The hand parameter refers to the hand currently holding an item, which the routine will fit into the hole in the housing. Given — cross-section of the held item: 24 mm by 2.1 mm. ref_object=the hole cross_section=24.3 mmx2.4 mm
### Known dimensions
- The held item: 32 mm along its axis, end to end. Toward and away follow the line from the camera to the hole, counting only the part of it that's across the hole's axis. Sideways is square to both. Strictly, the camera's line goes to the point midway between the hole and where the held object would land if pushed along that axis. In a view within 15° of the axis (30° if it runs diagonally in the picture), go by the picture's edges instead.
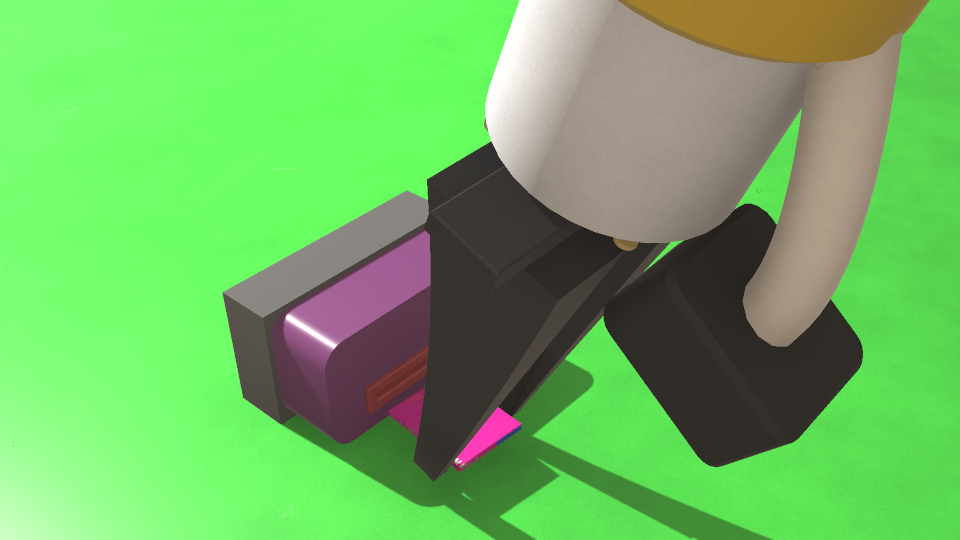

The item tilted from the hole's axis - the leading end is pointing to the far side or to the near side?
far side

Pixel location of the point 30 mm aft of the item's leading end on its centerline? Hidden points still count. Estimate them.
[486, 444]

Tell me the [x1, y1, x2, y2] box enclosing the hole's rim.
[377, 354, 434, 400]

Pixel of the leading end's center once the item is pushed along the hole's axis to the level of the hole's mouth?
[402, 382]

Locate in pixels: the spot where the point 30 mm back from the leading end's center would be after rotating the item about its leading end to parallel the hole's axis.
[493, 438]

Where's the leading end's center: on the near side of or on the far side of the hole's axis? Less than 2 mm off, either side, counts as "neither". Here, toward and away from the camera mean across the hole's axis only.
neither

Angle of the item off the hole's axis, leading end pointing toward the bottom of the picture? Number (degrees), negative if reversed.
-4

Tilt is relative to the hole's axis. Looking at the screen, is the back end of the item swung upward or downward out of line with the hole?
downward

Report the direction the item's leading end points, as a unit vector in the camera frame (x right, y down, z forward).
[-0.67, -0.42, 0.61]

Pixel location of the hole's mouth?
[406, 376]

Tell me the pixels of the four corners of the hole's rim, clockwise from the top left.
[377, 393], [434, 354], [434, 360], [378, 400]

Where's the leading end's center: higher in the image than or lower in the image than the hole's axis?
lower

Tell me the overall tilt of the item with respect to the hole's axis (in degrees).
5°
